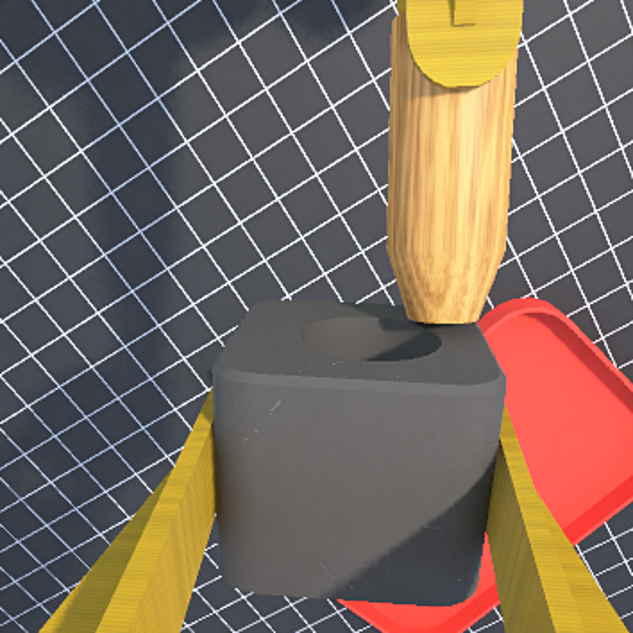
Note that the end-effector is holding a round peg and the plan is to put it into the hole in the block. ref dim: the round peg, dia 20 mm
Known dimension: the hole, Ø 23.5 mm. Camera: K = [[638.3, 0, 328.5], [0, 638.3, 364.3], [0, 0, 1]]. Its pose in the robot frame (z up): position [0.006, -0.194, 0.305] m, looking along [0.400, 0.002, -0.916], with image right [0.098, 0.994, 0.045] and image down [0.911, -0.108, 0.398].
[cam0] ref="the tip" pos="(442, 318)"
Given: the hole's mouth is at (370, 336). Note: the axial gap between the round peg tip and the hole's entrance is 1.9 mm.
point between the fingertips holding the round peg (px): (452, 100)
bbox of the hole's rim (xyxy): [299, 317, 441, 361]
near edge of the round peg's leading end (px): (443, 323)
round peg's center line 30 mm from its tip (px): (449, 138)
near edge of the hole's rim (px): (364, 360)
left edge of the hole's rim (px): (301, 331)
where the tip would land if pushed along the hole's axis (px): (441, 328)
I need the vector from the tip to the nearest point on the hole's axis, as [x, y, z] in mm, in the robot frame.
[-2.1, -13.0, 5.4]
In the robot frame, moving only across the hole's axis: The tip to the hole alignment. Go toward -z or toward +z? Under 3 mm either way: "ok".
+z
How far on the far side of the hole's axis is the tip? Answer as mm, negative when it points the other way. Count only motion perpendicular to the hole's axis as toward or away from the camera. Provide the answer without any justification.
7.8
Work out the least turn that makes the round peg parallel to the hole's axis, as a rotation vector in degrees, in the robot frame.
[1, 9, -1]
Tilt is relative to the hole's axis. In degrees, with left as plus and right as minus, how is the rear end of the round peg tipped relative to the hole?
+3.0°
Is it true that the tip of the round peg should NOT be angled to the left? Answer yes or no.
no
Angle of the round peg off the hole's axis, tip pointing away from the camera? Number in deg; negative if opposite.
-8.2
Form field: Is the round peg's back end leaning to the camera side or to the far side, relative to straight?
The back end leans 8.2° to the far side.
